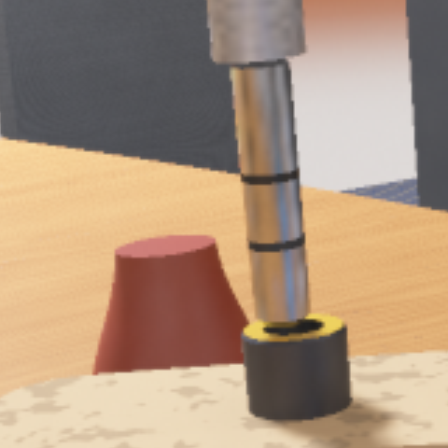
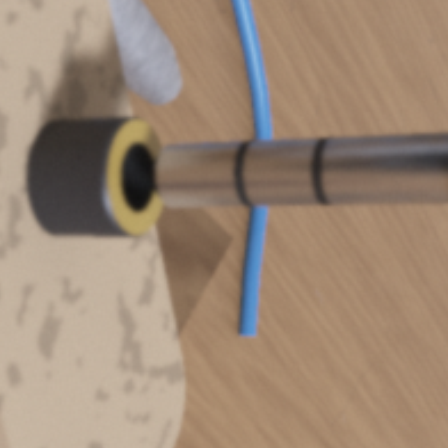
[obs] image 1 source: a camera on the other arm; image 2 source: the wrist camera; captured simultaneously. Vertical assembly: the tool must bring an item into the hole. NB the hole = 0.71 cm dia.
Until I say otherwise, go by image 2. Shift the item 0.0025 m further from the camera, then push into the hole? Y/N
No. That move goes the wrong way. Swing the item's back end 3° nearer to the camera, pivoting on its tip. Shift the item 0.0025 m nearer to the camera. Then slide it straight in.
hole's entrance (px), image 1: x=293, y=327
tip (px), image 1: x=283, y=321
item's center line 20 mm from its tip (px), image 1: x=267, y=146
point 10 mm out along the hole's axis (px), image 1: x=286, y=241
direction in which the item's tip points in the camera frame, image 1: [0.07, 0.90, 0.44]
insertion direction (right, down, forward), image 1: [0.07, 0.92, 0.40]
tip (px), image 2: x=162, y=176
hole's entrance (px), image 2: x=137, y=177
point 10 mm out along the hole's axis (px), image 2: x=230, y=176
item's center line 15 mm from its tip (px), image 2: x=307, y=171
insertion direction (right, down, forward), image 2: [-0.79, -0.02, 0.61]
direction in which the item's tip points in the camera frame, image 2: [-0.82, 0.00, 0.58]
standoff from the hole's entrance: 0.0013 m
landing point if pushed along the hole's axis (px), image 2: x=150, y=176
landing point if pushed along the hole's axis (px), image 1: x=284, y=333
